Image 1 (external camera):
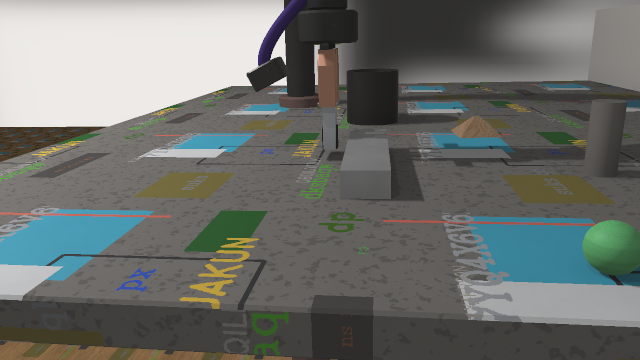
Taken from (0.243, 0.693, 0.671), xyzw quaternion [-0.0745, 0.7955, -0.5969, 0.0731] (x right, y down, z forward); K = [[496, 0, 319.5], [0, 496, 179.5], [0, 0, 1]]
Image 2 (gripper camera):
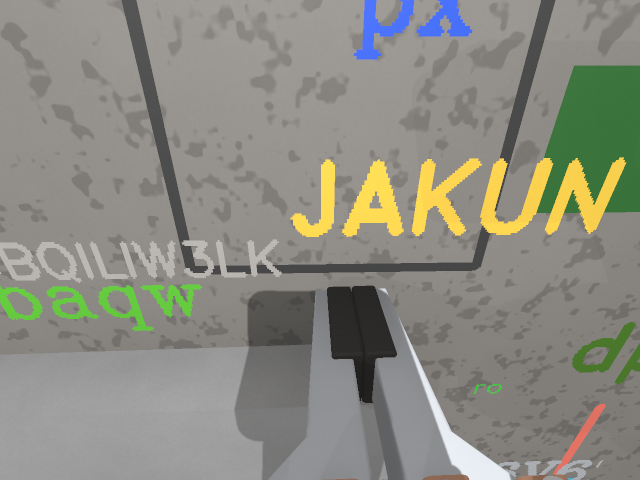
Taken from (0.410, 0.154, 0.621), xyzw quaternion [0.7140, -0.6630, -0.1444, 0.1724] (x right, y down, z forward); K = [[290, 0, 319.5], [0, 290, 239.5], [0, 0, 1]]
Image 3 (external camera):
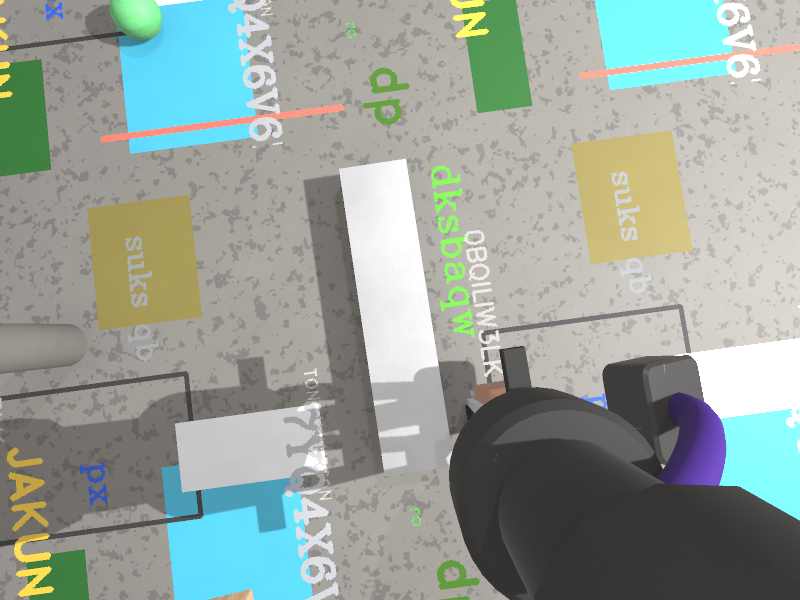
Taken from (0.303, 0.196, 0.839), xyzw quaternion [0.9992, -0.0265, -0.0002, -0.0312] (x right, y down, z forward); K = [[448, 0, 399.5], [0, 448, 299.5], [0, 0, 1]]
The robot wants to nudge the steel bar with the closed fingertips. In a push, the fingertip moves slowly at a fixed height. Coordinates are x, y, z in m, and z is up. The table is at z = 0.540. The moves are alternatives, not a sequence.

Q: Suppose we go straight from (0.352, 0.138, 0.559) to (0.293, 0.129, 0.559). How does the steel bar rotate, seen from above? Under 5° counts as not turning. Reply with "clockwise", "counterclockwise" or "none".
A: clockwise

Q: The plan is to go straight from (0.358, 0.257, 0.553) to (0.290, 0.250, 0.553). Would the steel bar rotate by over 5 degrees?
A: Yes.

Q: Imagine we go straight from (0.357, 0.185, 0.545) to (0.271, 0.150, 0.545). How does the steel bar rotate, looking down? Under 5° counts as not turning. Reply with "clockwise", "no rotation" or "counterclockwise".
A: clockwise

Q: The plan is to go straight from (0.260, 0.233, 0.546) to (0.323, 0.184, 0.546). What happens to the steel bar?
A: It slides along with almost no turn.

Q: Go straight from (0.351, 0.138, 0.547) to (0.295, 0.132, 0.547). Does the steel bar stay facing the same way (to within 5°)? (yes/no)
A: no

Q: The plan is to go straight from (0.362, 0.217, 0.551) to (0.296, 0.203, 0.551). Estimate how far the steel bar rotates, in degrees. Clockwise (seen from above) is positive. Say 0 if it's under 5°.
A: 0

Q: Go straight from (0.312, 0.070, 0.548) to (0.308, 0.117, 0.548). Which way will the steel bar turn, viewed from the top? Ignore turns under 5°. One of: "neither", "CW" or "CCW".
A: neither

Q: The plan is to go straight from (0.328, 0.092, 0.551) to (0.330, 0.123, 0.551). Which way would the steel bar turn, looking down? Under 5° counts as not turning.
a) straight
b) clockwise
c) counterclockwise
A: a

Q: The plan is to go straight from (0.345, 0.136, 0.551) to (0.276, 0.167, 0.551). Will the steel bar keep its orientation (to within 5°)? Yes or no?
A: No

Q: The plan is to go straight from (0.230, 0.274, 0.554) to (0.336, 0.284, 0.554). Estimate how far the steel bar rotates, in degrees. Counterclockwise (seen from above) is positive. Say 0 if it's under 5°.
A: -34
